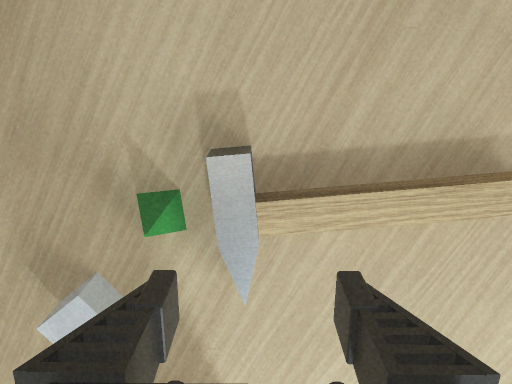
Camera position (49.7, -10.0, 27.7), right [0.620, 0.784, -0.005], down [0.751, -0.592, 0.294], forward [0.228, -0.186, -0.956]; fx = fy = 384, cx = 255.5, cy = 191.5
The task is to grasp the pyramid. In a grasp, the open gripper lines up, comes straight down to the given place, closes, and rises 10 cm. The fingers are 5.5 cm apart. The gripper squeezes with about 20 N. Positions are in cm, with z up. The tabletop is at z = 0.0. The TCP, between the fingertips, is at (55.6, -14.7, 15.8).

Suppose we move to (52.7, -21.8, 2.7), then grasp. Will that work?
Yes.
